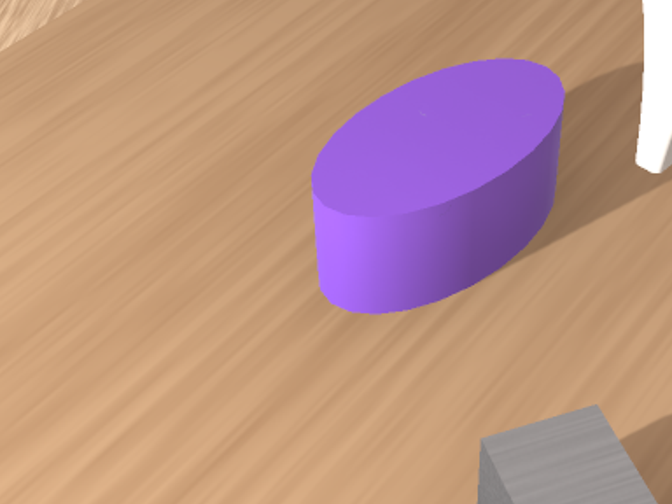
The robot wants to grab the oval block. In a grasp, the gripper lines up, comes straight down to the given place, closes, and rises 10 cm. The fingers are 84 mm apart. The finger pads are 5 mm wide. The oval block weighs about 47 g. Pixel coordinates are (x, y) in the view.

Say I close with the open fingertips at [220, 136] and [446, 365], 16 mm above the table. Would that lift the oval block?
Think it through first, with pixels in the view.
Way in: clear.
The fingers overlap it by 11 mm from their tips.
They only catch its edge, so the first finger pushes it aside.
Answer: No.
